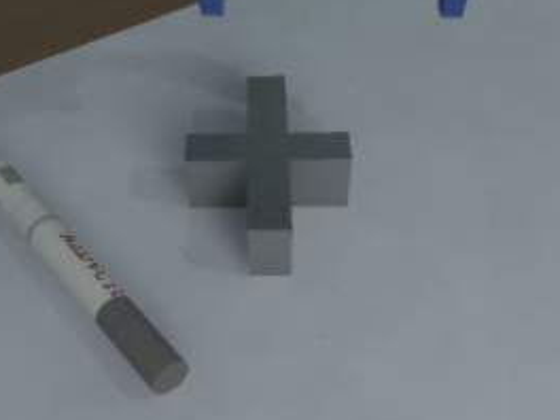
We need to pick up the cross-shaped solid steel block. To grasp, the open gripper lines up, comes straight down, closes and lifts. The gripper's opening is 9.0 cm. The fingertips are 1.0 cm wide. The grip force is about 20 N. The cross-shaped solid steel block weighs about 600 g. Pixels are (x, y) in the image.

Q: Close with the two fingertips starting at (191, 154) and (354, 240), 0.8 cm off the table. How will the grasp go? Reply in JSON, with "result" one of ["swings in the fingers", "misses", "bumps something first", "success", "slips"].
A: {"result": "success"}
